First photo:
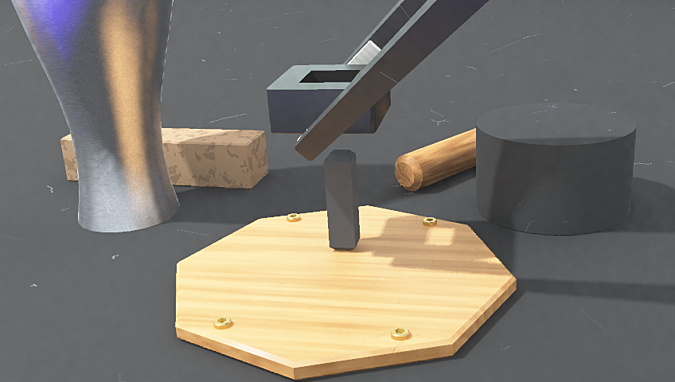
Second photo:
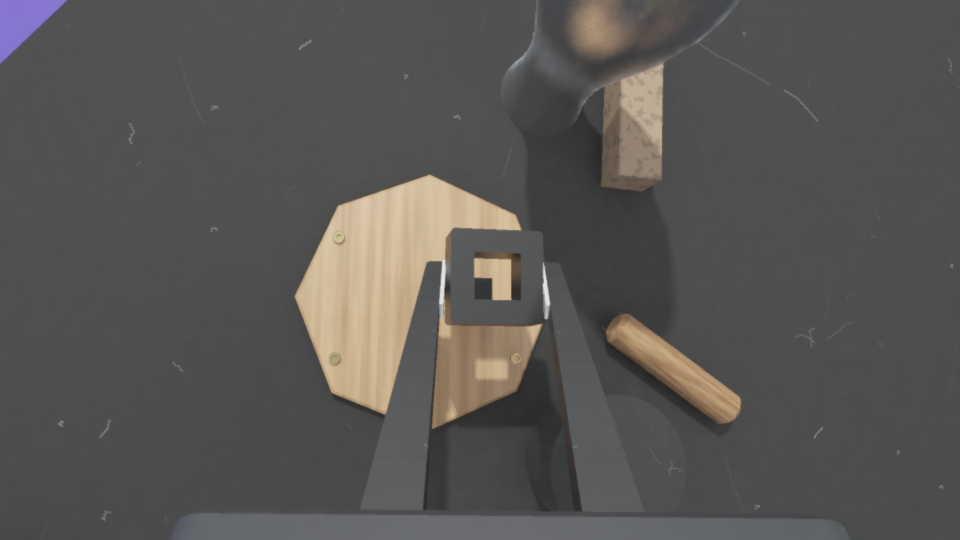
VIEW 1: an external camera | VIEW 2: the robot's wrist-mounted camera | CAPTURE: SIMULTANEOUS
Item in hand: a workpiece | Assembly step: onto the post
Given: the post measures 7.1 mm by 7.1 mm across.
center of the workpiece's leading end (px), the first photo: [333, 118]
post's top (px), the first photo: [339, 151]
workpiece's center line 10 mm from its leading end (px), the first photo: [330, 80]
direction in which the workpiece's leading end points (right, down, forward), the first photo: [0.06, 0.93, 0.36]
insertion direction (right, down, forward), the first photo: [0.06, 0.94, 0.35]
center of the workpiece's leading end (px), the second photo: [489, 281]
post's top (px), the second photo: [482, 288]
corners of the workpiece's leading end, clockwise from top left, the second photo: [445, 235], [532, 238], [533, 326], [444, 325]
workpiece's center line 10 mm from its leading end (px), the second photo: [496, 276]
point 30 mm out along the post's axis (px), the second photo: [507, 275]
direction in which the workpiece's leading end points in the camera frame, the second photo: [-0.19, 0.15, 0.97]
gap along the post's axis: 9 mm
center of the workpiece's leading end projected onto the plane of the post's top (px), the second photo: [482, 284]
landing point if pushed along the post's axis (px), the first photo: [335, 151]
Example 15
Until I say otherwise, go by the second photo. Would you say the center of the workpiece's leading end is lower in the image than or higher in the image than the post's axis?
higher
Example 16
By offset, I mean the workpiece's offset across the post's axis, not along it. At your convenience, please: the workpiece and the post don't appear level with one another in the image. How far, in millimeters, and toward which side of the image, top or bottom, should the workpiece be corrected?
Toward the bottom, 1 mm
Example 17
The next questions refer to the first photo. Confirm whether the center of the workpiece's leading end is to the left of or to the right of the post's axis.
left
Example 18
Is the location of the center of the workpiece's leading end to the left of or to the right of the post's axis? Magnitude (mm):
1 mm left
